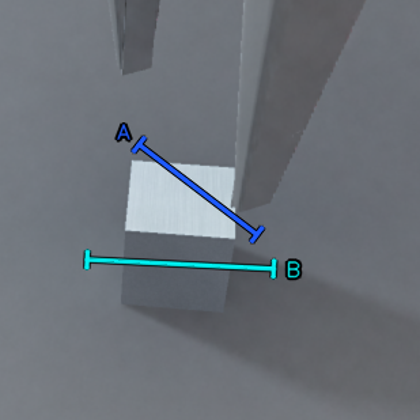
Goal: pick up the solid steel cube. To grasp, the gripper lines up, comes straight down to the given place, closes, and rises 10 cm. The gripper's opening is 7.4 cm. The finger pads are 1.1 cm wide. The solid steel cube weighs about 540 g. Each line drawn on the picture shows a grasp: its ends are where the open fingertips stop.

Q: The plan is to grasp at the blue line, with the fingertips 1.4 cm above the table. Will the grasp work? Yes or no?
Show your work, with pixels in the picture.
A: Open fingertips: (139, 144) and (256, 234)
Way in: clear.
The fingers overlap it by 2.7 cm from their tips.
They only catch its edge, so the first finger pushes it aside.
Answer: No
